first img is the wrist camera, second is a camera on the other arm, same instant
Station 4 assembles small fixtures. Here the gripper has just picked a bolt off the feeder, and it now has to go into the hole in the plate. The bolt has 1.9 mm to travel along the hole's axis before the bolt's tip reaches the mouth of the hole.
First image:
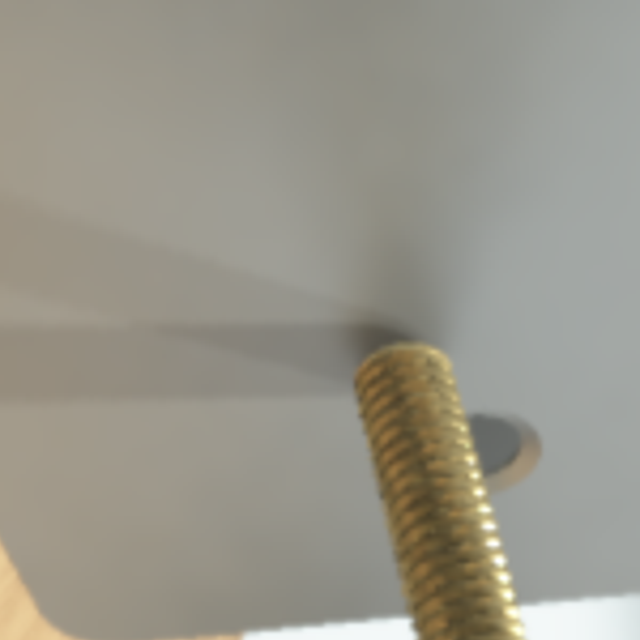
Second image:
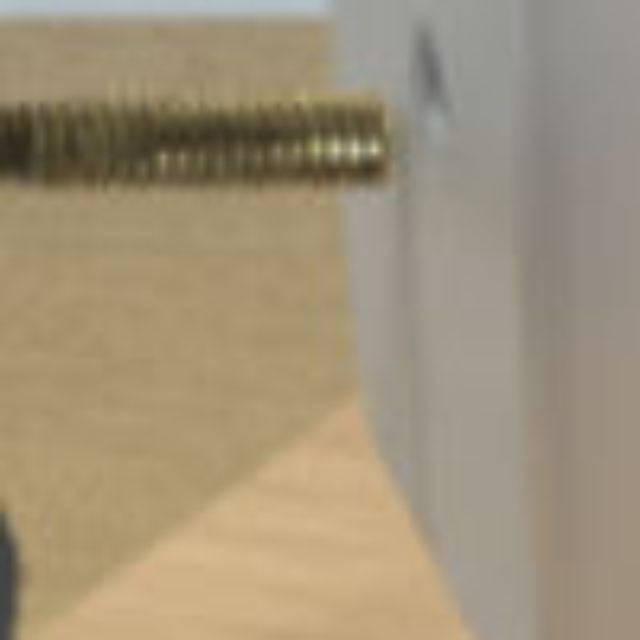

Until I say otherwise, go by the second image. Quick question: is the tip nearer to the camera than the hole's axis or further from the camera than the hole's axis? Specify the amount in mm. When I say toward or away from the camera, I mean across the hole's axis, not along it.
Further, 16 mm
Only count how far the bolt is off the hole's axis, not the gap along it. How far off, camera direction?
16 mm too far from the camera.
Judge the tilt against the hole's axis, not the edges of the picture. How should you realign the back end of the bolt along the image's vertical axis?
Tilt it down
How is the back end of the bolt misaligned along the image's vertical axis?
Tilted up
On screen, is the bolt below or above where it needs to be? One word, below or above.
below
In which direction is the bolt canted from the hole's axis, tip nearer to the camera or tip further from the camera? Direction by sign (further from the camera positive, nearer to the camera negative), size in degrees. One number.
5
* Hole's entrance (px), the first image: [475, 454]
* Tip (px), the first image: [401, 375]
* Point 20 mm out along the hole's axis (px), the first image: [497, 609]
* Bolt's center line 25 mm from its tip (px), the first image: [459, 593]
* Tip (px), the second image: [383, 140]
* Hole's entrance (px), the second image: [428, 95]
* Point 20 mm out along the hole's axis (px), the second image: [207, 118]
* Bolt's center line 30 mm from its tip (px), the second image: [77, 143]
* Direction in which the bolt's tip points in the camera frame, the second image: [0.96, -0.03, 0.27]
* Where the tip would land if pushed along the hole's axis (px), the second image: [402, 138]
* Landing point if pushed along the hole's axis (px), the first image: [400, 360]
